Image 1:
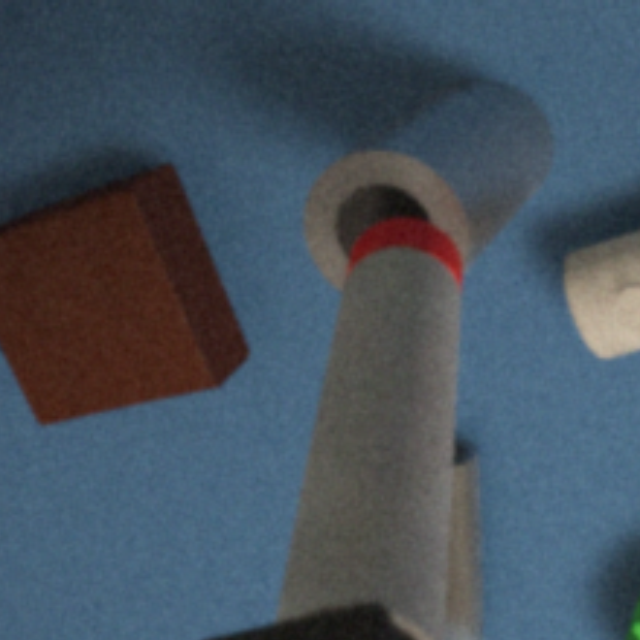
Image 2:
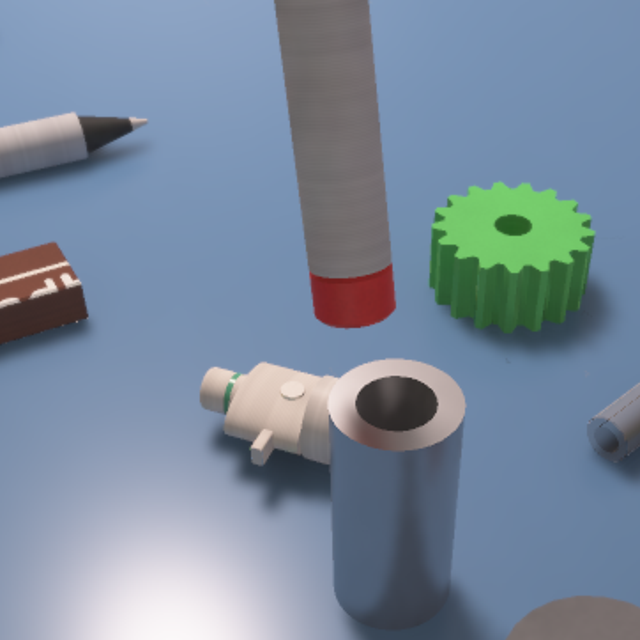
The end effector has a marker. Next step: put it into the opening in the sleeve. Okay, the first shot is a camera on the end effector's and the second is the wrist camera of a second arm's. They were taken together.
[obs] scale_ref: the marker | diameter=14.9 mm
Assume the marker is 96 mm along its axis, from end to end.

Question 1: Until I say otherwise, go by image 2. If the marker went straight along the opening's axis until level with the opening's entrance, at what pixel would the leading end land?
(356, 383)
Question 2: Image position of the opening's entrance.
(396, 403)
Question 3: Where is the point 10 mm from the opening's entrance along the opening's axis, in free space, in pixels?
(397, 361)
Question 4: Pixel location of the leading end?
(355, 314)
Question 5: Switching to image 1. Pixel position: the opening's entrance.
(384, 232)
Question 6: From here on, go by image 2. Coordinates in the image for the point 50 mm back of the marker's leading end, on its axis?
(323, 18)
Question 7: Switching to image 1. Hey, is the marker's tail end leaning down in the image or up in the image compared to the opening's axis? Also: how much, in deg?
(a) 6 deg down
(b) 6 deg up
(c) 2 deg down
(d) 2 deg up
a
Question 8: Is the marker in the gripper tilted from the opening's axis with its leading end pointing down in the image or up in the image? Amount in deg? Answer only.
Up, 6 deg
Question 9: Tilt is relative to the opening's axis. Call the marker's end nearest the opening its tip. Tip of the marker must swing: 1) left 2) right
2
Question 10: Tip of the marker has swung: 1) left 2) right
1
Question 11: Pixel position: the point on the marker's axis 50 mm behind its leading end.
(375, 496)
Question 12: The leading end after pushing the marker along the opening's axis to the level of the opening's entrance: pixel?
(444, 225)
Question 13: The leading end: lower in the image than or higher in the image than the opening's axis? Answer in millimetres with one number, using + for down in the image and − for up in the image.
-2.3
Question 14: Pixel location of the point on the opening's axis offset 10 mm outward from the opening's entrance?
(359, 255)
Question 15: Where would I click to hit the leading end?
(406, 264)
